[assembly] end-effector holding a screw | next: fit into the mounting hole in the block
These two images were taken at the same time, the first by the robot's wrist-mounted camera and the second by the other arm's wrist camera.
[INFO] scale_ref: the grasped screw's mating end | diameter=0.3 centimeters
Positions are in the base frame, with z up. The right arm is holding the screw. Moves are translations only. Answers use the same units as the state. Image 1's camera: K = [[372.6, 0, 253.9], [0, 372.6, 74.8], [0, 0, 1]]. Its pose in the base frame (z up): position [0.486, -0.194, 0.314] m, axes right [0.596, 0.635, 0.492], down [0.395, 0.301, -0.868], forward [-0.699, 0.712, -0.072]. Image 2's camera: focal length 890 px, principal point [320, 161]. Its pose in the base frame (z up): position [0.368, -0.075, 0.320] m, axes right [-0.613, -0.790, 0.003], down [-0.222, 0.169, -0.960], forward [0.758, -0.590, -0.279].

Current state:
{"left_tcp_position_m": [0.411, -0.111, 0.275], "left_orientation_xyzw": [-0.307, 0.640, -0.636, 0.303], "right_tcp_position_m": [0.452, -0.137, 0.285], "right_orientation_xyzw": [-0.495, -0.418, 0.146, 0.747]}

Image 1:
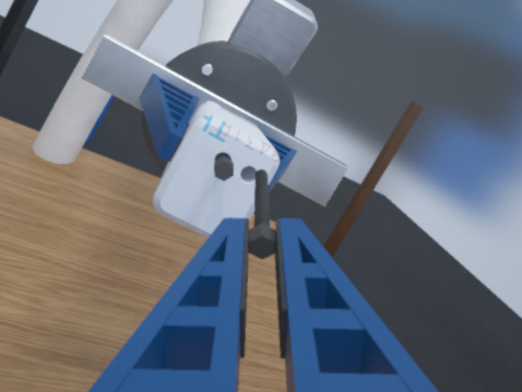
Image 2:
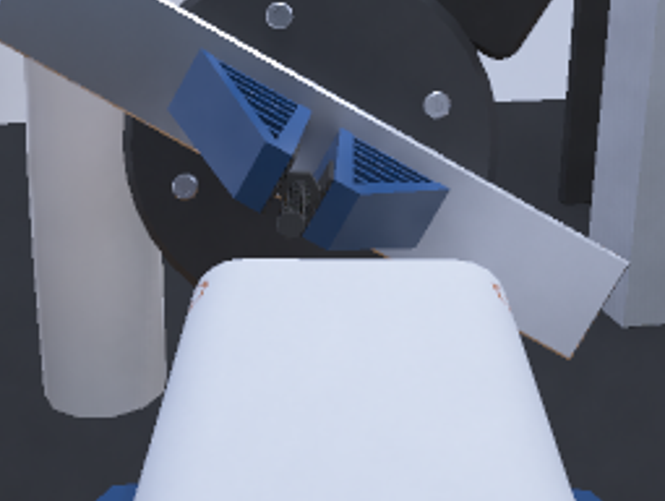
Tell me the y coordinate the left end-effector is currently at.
-0.111

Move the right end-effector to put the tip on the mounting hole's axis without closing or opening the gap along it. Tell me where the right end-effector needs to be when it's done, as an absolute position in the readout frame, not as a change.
[0.453, -0.137, 0.281]
